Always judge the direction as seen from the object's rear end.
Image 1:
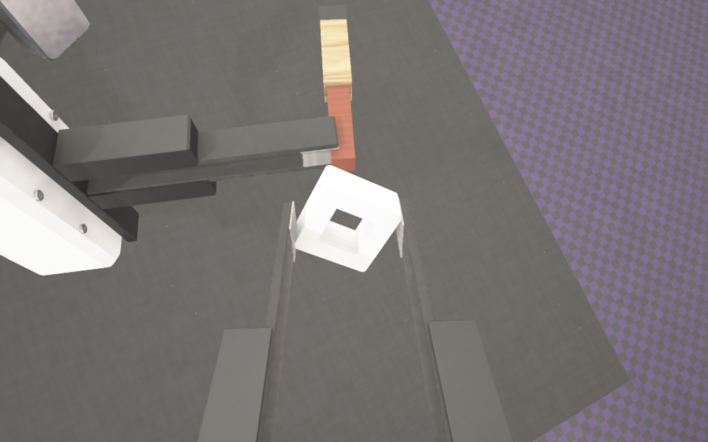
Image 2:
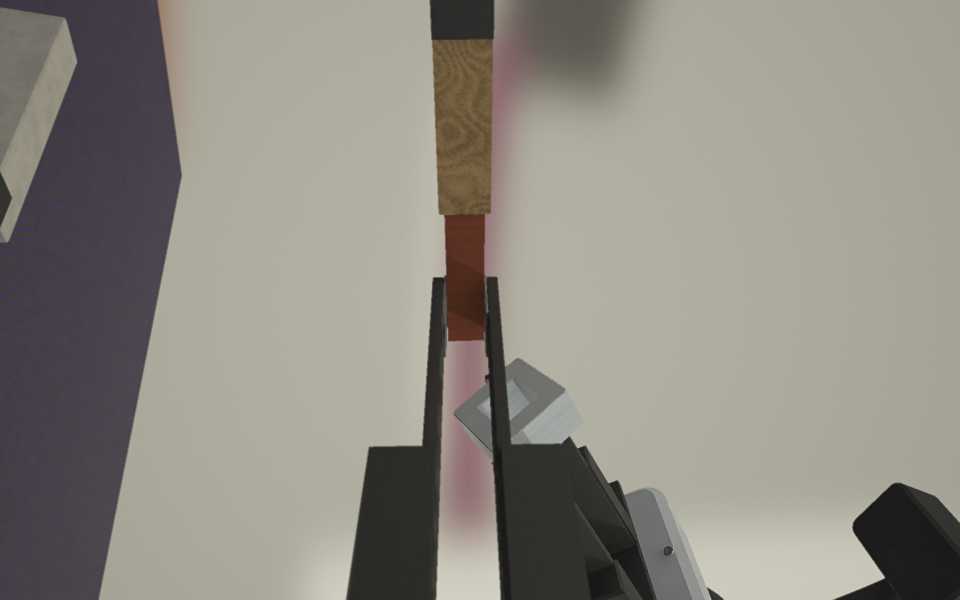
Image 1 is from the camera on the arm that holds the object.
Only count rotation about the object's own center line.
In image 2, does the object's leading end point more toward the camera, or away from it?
toward
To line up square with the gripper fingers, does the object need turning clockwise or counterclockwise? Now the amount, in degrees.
28° counterclockwise
